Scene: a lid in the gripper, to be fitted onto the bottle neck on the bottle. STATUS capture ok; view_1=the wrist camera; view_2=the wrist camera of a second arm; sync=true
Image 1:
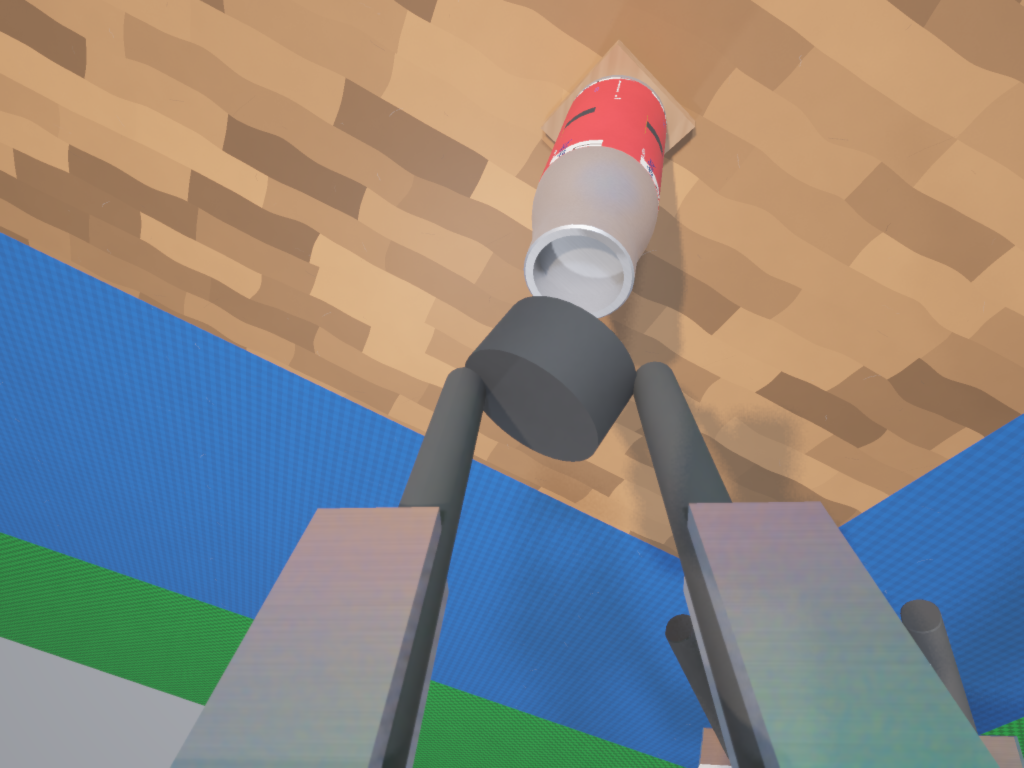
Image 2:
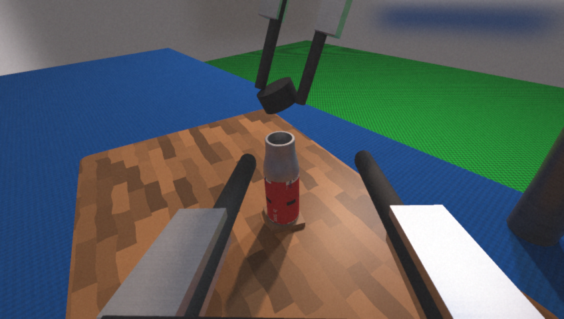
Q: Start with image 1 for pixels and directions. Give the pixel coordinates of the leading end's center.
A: [569, 353]

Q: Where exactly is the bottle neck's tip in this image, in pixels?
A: [577, 276]

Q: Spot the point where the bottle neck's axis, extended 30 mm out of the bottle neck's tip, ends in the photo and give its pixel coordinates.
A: [564, 330]

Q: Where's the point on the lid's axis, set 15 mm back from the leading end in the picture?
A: [541, 391]

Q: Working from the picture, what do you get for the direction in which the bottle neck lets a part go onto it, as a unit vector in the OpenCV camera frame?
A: [0.21, -0.65, 0.73]

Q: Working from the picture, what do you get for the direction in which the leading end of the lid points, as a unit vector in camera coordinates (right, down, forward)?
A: [0.55, -0.69, 0.48]

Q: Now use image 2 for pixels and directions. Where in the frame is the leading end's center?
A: [282, 104]

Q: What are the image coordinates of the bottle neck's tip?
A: [279, 138]

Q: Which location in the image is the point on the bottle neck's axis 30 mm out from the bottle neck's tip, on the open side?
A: [278, 115]

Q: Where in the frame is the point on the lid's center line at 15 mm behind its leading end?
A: [276, 92]

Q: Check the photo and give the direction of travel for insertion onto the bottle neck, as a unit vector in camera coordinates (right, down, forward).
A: [0.03, 0.82, 0.58]

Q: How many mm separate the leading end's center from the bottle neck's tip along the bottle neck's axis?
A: 43.7 mm

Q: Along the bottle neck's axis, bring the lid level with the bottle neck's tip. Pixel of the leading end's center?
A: [283, 137]

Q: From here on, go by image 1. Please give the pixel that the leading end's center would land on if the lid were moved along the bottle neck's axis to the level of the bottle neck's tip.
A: [589, 270]

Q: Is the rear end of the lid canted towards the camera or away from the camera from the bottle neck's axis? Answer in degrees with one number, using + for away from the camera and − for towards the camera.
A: +15

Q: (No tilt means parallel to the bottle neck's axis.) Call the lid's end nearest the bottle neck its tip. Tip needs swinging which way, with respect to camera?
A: Away from the camera.

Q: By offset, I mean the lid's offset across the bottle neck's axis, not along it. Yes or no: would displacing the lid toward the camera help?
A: No

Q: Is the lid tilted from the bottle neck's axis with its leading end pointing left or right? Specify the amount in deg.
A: 20 deg right

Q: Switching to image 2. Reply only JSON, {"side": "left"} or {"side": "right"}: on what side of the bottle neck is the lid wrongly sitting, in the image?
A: {"side": "right"}

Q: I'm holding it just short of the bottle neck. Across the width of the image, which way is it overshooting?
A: To the right.

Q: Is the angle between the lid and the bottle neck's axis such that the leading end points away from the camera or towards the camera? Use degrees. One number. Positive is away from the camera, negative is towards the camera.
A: -3

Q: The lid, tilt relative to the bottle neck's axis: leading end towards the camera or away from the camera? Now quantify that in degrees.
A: 3 deg towards

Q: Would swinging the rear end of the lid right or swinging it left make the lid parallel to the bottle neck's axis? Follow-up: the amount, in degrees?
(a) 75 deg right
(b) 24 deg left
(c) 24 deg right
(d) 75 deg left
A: c

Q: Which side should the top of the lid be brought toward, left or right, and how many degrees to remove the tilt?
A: Right, 24°
